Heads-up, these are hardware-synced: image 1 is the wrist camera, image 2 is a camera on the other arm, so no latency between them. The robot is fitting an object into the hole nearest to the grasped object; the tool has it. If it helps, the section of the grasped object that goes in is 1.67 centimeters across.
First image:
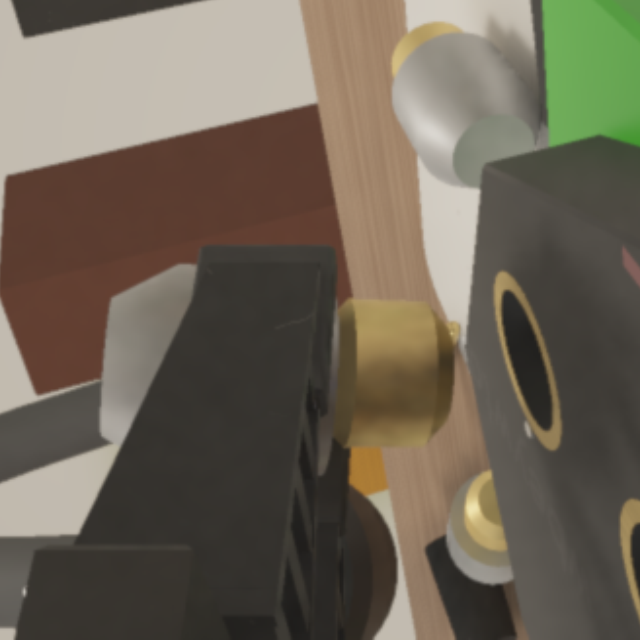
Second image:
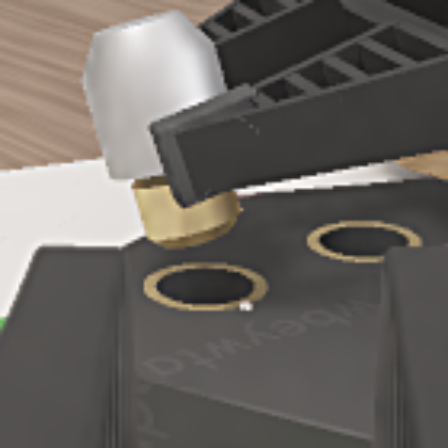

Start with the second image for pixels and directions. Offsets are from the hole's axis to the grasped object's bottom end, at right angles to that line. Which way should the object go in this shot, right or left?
It should go right.
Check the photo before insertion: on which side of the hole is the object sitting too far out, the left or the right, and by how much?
The left, 1.4 mm
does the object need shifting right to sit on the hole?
yes
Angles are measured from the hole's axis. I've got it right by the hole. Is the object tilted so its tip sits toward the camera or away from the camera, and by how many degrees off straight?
Tip toward the camera, 8°
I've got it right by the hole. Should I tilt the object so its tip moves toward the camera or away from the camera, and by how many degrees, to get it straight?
Tip away from the camera, 8°
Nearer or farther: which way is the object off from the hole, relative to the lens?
Nearer
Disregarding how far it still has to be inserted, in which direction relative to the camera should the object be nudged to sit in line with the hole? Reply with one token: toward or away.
away
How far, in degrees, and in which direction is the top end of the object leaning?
16° to the left
